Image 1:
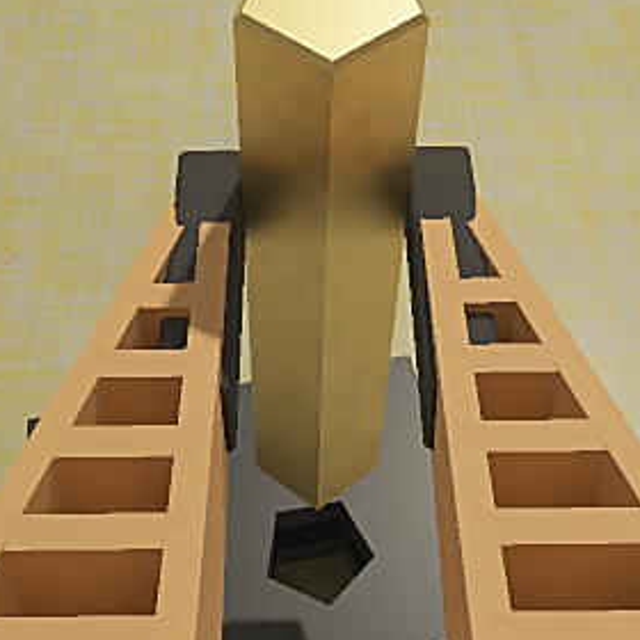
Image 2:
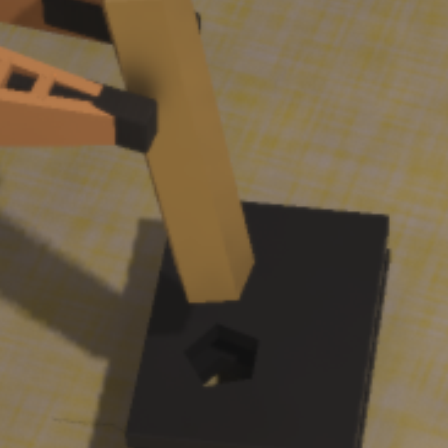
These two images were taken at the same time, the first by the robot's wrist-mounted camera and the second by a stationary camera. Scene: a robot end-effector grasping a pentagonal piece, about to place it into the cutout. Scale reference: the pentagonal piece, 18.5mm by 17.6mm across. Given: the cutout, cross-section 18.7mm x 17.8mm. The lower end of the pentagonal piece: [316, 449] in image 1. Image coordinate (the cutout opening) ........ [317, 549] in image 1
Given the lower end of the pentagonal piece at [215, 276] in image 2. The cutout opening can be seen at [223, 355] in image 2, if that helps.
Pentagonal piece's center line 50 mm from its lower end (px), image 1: [322, 273]
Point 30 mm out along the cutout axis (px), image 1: [316, 457]
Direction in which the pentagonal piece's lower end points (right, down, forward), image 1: [0.00, 0.68, 0.74]
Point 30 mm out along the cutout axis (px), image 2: [215, 281]
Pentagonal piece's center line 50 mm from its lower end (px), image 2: [177, 134]
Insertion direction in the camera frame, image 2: [-0.03, 0.54, 0.84]
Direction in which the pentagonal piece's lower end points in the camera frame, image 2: [0.07, 0.55, 0.83]
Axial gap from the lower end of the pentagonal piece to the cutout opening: 32 mm
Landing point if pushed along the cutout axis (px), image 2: [223, 355]
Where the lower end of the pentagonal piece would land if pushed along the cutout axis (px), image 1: [317, 549]

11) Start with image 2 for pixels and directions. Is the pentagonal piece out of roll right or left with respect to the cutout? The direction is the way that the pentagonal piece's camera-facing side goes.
Left

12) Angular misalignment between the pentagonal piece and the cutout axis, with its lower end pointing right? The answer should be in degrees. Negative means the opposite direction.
6

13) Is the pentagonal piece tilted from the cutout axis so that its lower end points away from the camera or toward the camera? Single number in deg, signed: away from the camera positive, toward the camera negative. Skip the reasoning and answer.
-1
